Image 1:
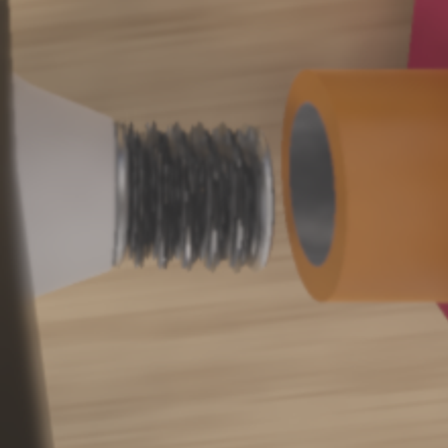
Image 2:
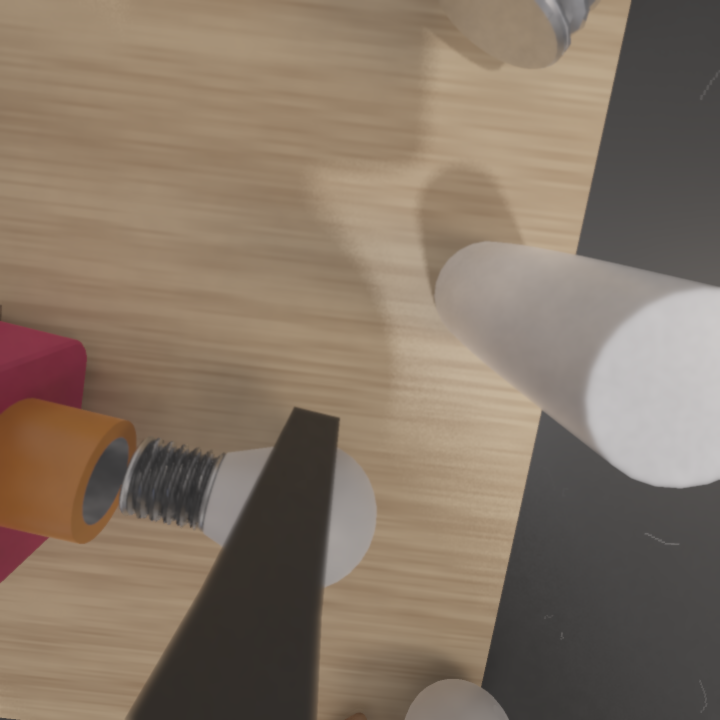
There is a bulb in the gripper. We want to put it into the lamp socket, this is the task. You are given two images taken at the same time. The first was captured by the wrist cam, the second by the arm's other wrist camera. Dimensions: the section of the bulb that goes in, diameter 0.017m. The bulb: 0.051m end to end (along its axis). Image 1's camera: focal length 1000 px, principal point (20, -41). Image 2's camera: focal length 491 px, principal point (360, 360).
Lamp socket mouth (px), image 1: (310, 183)
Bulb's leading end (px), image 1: (259, 197)
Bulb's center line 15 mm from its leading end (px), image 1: (128, 193)
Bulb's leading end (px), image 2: (136, 474)
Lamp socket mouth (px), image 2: (107, 480)
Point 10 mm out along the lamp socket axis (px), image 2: (154, 491)
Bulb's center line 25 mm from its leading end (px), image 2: (254, 500)
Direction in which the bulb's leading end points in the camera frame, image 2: [-0.97, -0.25, -0.09]
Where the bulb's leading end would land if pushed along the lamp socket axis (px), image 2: (111, 468)
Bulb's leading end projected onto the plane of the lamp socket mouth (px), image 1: (306, 197)
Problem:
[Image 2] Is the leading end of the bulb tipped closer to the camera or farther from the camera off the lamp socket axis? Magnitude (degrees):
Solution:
2° closer
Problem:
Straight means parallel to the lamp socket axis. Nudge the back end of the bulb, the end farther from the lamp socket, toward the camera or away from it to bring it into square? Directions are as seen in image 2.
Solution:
Toward the camera
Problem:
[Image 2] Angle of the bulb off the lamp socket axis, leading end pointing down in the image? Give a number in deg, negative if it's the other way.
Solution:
0
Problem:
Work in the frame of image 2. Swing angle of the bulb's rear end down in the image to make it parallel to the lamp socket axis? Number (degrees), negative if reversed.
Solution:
0
